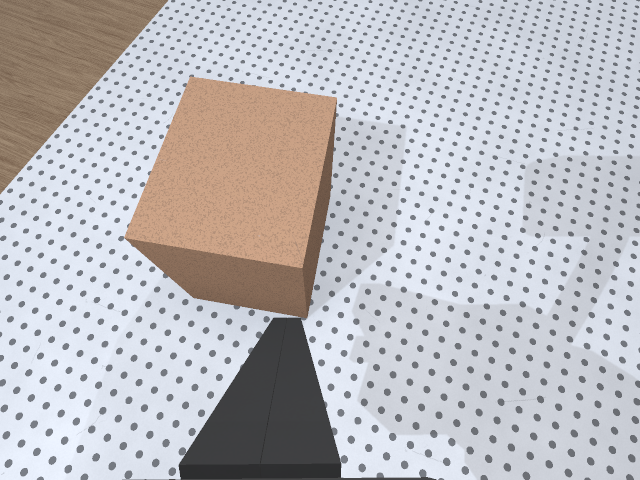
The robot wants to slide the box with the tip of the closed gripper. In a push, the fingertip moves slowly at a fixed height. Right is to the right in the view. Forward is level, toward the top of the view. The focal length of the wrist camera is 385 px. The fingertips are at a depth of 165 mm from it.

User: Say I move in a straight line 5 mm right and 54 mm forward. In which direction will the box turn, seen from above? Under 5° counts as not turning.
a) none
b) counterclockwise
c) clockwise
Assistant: b

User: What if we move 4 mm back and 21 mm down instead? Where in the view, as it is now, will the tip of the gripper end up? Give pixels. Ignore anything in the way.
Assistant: (290, 348)

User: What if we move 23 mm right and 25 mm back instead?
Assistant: (343, 395)

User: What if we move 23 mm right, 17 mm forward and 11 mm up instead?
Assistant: (342, 285)

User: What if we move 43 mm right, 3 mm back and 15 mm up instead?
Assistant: (394, 332)

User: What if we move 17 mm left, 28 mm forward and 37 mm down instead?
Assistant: (262, 291)

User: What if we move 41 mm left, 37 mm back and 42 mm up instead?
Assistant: (131, 435)

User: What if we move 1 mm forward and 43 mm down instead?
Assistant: (293, 344)

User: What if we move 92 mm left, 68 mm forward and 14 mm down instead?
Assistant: (119, 206)
